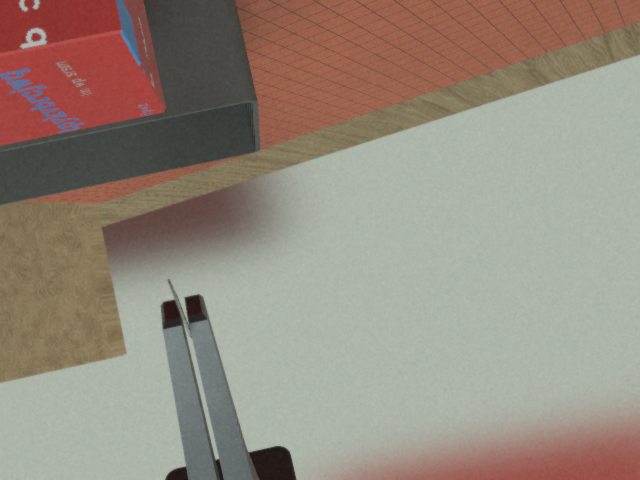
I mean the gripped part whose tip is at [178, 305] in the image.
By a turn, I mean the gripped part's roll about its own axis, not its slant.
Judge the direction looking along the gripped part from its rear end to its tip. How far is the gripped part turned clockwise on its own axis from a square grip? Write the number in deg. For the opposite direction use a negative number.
9
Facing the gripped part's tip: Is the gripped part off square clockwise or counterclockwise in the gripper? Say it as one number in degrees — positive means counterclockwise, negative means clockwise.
9
